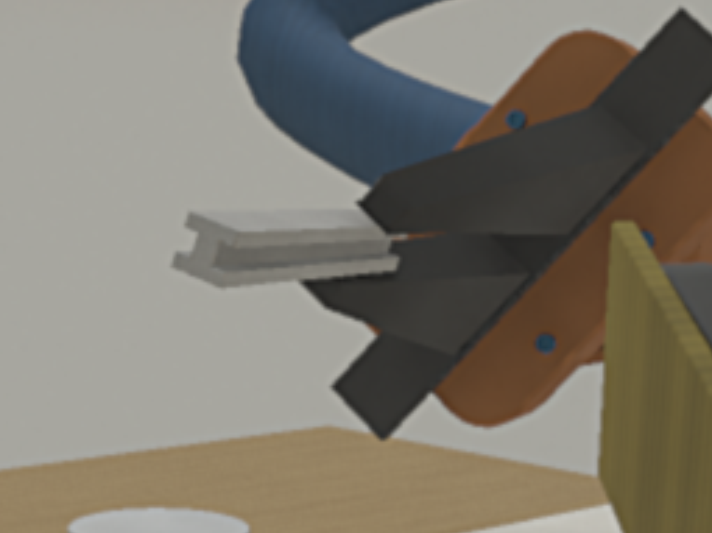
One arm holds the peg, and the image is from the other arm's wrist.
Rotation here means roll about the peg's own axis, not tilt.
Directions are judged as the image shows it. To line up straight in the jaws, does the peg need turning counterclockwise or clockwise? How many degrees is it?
clockwise, 23.5°
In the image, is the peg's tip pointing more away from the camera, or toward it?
toward
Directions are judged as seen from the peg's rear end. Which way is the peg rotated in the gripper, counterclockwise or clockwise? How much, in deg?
clockwise, 23.5°
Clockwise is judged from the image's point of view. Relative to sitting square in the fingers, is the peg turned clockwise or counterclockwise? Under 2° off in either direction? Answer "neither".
counterclockwise
